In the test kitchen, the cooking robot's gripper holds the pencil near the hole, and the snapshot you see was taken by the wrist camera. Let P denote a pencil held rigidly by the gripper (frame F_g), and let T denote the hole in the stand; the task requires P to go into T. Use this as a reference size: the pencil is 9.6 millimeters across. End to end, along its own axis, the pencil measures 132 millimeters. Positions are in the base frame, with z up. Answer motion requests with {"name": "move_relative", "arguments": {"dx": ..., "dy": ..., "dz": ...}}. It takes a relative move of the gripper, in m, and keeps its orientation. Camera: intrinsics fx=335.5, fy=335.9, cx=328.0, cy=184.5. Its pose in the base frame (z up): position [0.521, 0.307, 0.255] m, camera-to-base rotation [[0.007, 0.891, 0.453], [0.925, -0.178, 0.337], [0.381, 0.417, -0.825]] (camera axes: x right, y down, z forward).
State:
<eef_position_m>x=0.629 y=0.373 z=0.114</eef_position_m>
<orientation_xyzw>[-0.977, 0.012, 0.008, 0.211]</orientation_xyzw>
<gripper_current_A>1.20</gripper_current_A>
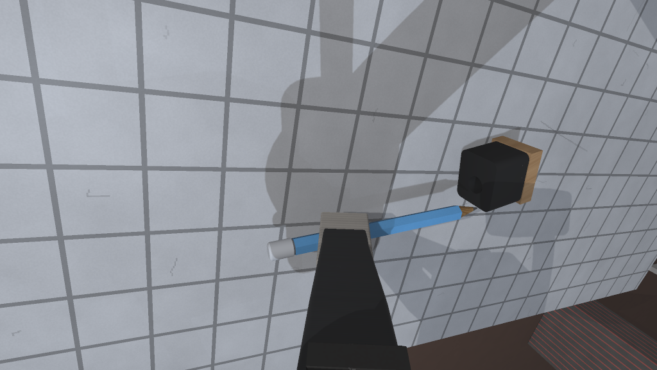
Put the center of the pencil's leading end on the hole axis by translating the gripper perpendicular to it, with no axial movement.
{"name": "move_relative", "arguments": {"dx": -0.009, "dy": -0.001, "dz": -0.012}}
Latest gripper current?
1.20 A
